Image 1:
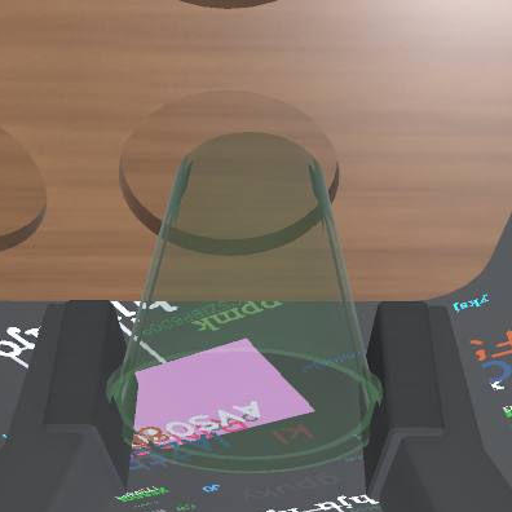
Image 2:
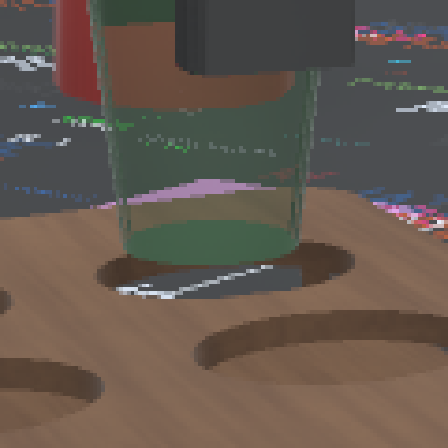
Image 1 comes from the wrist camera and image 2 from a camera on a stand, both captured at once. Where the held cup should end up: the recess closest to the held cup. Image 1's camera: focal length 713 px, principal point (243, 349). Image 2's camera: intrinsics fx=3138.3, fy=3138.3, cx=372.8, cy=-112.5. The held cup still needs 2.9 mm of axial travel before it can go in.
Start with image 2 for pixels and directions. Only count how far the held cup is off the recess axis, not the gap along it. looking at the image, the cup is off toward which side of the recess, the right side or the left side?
the left side
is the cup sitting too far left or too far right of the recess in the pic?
too far left
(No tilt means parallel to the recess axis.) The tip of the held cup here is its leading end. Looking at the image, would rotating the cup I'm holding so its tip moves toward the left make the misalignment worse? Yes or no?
Yes
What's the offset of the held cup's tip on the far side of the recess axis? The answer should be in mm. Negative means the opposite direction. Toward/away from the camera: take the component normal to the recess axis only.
+3
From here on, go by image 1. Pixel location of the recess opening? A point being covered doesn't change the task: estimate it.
(229, 183)
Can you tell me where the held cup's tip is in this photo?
(249, 190)
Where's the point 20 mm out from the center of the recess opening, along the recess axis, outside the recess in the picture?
(228, 268)
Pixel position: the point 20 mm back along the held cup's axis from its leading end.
(247, 280)
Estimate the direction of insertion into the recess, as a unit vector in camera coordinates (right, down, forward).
[0.00, -0.84, 0.55]
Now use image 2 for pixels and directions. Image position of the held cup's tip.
(211, 244)
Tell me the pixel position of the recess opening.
(225, 267)
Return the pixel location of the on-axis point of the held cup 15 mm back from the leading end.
(209, 149)
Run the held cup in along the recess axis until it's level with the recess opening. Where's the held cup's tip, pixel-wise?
(212, 263)
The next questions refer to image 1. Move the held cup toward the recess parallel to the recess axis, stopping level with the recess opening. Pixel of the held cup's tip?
(249, 179)
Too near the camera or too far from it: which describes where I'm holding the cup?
Too near the camera.
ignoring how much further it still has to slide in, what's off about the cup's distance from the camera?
it's too close
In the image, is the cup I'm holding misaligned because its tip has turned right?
Yes
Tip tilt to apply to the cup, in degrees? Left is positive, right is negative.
+1.5°
